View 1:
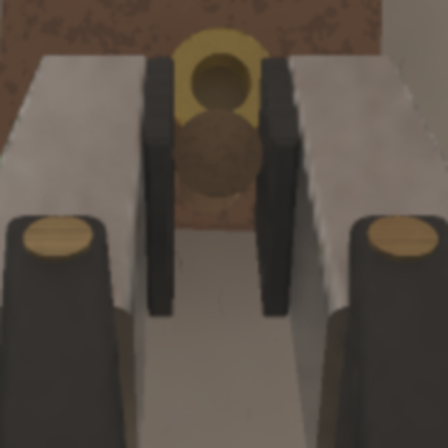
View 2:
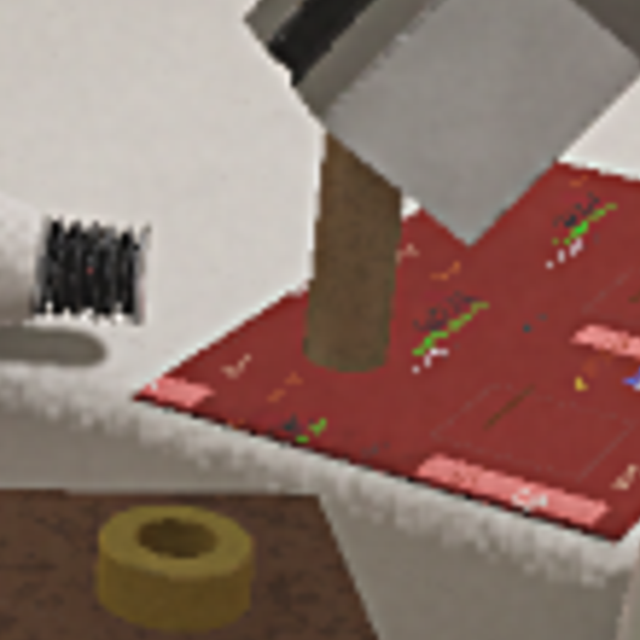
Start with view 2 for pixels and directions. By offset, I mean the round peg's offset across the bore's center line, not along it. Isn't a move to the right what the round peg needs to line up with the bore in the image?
No
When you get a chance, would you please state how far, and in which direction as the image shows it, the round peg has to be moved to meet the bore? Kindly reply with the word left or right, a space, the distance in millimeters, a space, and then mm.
left 14.6 mm
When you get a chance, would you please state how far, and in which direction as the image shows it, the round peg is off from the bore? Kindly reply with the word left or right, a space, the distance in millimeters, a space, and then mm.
right 14.6 mm
